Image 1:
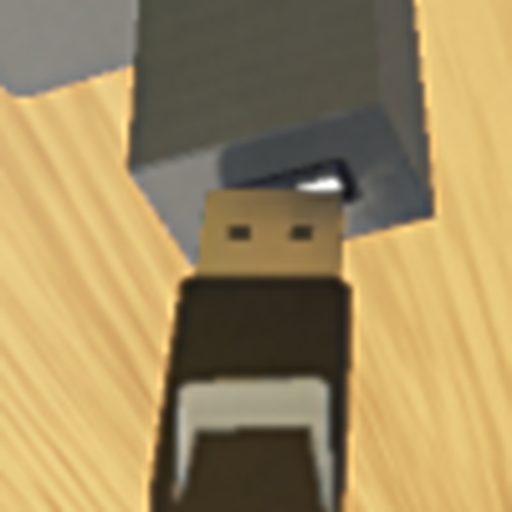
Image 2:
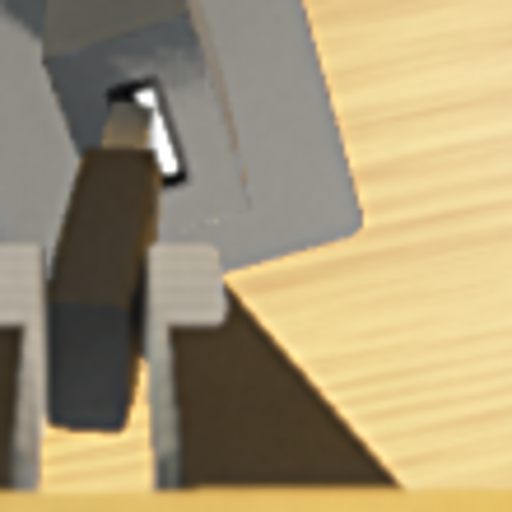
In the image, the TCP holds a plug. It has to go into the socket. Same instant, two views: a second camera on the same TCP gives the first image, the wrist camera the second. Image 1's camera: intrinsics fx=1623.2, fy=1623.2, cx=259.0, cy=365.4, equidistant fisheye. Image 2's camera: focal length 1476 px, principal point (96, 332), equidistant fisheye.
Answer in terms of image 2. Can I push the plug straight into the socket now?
Not yet. Swing the plug's tail end 7 degrees right and 3 degrees towards the camera, pivoting on its tip. Roll it 18 degrees counterclockwise, as seen from its tail end. Shift the plug 2 mm right and 1 mm towards the camera. Then guide it straight in.
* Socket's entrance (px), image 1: (283, 196)
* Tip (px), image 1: (275, 207)
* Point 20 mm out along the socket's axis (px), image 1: (286, 379)
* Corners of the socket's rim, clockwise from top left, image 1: (210, 197), (339, 162), (357, 196), (230, 229)
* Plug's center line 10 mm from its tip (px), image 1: (268, 287)
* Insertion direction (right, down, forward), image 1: [0.00, -0.81, 0.59]
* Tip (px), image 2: (133, 153)
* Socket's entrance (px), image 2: (150, 137)
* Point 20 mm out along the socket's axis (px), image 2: (157, 220)
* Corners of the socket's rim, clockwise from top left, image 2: (110, 92), (154, 79), (188, 181), (146, 193)
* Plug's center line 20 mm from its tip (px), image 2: (112, 251)
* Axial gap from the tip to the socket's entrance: 3 mm
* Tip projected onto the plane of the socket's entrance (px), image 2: (132, 143)
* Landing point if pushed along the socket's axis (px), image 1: (275, 183)
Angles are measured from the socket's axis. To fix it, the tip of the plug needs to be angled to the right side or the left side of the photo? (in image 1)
It needs to be angled to the left side.
